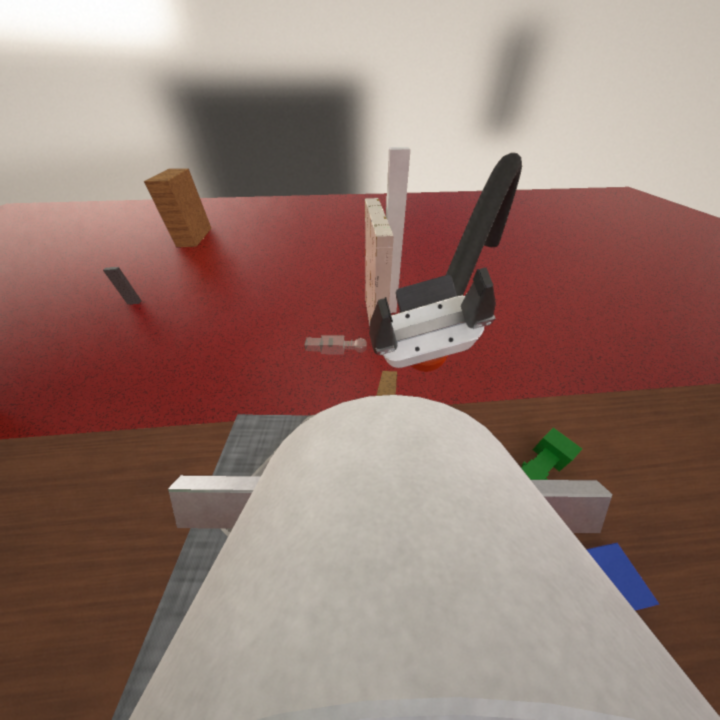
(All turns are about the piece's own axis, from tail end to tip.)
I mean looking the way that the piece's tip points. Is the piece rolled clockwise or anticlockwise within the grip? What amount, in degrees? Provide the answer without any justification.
0 deg

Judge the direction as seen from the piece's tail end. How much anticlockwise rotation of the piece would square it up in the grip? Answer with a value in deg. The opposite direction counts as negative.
0
